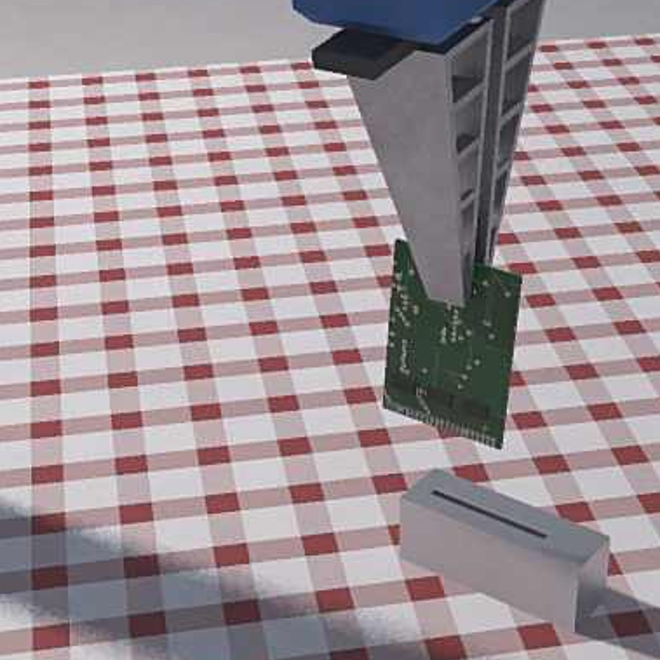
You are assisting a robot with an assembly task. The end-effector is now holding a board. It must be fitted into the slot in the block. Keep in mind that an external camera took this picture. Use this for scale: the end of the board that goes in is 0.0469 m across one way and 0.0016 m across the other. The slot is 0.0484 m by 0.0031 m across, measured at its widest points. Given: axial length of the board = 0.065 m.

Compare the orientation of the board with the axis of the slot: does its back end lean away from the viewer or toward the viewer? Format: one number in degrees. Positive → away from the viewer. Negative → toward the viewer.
3.4
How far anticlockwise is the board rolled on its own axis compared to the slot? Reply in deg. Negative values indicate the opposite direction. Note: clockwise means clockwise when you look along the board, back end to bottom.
3.7
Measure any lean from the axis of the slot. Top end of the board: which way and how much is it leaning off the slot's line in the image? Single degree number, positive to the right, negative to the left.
3.9°
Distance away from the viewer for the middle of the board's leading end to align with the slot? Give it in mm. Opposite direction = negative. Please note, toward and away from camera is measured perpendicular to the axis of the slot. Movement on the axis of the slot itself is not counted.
7
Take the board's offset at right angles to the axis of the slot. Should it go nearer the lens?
No
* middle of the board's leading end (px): (441, 428)
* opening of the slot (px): (488, 512)
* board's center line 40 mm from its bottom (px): (451, 324)
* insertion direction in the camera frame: [0.00, 0.85, 0.53]
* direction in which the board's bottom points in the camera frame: [-0.07, 0.88, 0.48]
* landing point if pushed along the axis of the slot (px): (439, 523)
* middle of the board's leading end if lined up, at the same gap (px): (491, 418)
